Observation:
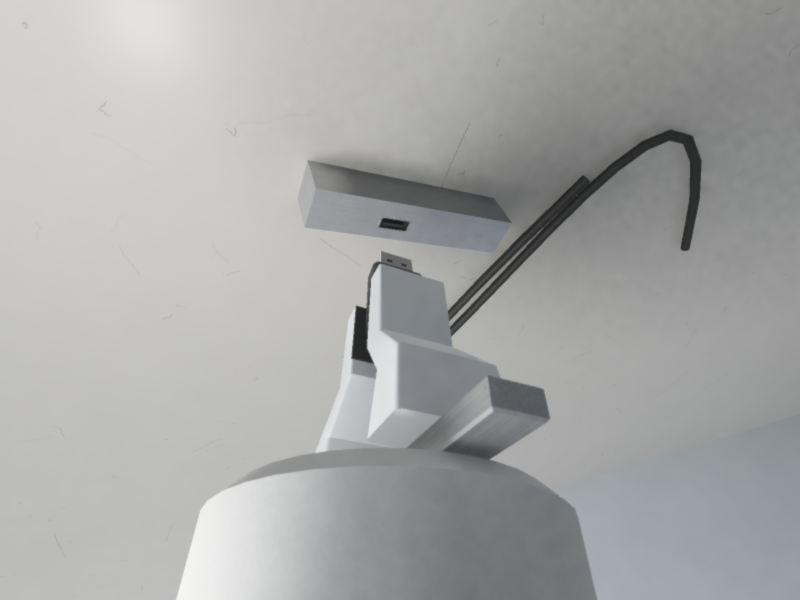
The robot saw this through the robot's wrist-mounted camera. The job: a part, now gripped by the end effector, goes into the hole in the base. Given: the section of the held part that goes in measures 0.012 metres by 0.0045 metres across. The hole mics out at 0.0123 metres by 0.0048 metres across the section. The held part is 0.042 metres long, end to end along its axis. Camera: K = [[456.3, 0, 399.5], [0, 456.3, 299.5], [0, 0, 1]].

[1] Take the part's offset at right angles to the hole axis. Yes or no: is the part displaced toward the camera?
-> Yes

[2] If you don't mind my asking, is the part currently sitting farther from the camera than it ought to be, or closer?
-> closer

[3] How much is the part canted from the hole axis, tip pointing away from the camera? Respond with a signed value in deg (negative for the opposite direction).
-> 18

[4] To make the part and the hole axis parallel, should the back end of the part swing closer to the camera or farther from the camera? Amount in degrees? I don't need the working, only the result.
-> 18° farther

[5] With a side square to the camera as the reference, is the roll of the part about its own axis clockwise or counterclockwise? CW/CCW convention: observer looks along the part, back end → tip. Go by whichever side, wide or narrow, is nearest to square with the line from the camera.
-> clockwise
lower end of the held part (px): (394, 260)
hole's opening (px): (394, 224)
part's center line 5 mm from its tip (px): (394, 267)
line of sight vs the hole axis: 41°
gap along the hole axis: 23.8 mm
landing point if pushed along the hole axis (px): (378, 220)
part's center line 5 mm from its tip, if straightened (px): (398, 269)
